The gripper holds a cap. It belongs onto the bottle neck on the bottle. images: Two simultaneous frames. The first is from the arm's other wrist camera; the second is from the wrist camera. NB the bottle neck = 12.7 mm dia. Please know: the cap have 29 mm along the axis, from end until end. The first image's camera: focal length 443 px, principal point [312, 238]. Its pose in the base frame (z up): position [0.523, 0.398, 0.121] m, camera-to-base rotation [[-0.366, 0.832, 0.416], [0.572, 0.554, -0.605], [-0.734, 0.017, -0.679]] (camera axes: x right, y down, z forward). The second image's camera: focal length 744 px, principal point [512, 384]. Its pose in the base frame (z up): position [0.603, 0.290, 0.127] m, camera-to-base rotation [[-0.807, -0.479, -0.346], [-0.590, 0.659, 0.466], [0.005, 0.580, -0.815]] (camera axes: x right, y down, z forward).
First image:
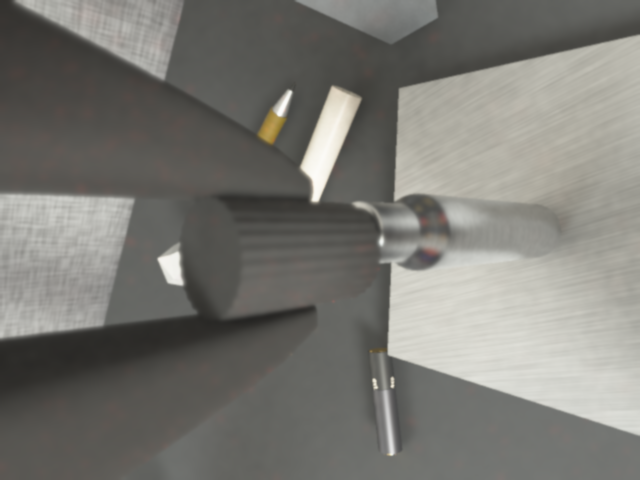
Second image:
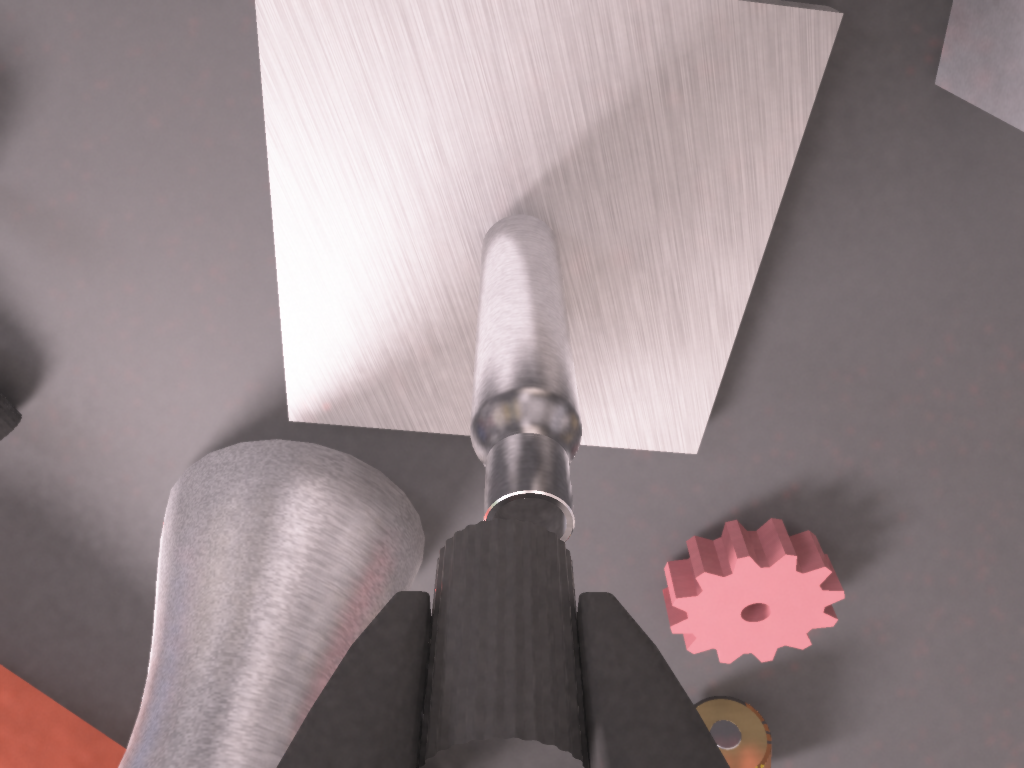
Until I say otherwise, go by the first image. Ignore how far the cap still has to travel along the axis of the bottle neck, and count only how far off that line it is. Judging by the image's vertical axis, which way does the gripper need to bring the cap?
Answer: Up
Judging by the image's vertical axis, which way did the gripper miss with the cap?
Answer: Down
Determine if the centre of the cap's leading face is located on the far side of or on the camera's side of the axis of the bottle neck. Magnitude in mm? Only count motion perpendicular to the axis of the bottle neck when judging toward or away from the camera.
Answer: 1.6 mm to the camera's side
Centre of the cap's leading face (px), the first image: [343, 250]
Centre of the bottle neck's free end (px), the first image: [357, 233]
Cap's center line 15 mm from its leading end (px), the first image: [280, 254]
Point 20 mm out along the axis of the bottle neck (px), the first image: [278, 234]
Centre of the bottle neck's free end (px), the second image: [529, 525]
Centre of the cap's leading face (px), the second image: [504, 566]
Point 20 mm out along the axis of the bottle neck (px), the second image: [533, 651]
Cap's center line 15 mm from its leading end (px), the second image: [504, 666]
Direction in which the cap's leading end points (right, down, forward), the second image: [0.00, -0.58, 0.81]
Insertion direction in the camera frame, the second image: [-0.01, -0.58, 0.81]
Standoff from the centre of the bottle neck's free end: 5.9 mm
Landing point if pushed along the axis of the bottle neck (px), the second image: [504, 533]
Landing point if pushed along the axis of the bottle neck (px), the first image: [364, 249]
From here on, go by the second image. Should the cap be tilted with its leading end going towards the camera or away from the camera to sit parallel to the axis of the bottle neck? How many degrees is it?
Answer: 0.1° away
